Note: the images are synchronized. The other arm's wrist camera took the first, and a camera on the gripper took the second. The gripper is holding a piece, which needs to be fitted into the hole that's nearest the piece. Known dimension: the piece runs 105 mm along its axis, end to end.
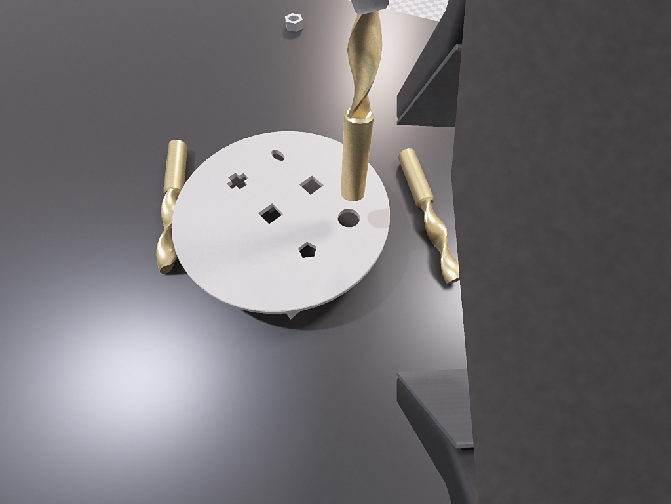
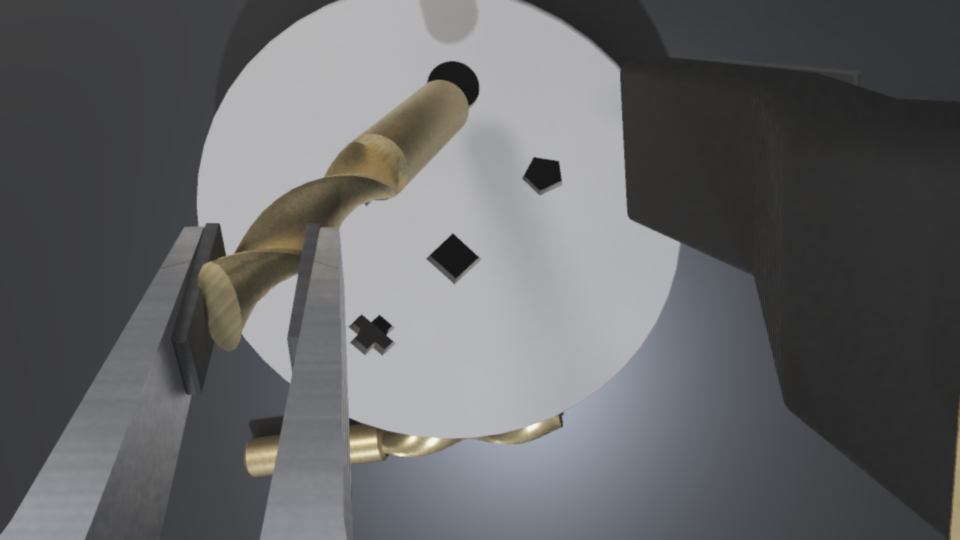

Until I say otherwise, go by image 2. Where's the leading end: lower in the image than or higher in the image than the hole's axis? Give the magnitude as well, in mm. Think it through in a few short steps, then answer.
Leading end at (443, 106), hole at (452, 87)
Gap along the axis ≈ 22.3 mm
Pushed straight in, it lands at (452, 84)
Its miss has a component of 3.9 px toward the top of the picture
Scale that way ≈ 3.95 px/mm
Offset = 3.9 / 3.95 = 1.0 mm
Answer: higher, 1.0 mm

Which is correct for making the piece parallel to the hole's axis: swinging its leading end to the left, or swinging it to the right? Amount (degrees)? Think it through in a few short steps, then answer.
Leading end at (443, 106)
50 mm back along its center line: (367, 174)
If it were straight, that would be at (412, 178)
The difference has a component of 45.2 px to the left
At about 5.49 px/mm, that's 45.2 / 5.49 = 8.2 mm
Its rear end leans asin(8.2 / 50) = 9° that way, so its leading end points to the right
Answer: left, 9°

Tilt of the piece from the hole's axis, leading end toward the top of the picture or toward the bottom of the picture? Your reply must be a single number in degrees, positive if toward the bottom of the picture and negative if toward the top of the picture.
0

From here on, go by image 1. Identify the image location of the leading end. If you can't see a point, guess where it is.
(352, 194)

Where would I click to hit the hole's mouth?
(348, 217)

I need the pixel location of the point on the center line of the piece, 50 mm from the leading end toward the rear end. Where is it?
(359, 106)

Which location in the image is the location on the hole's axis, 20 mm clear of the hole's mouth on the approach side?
(350, 197)

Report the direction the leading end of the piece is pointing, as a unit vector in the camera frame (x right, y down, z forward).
[-0.02, 0.61, 0.79]

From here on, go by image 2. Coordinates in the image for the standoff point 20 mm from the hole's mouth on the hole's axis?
(444, 108)

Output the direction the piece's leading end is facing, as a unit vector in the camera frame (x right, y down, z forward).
[0.24, -0.40, 0.88]

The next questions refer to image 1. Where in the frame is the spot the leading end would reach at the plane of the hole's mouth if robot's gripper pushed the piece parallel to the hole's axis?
(350, 218)

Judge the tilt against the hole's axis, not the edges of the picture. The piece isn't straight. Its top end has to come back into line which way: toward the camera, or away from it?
toward

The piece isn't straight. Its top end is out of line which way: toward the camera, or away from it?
away

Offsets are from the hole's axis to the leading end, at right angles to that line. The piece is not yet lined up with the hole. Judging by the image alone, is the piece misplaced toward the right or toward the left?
Toward the right
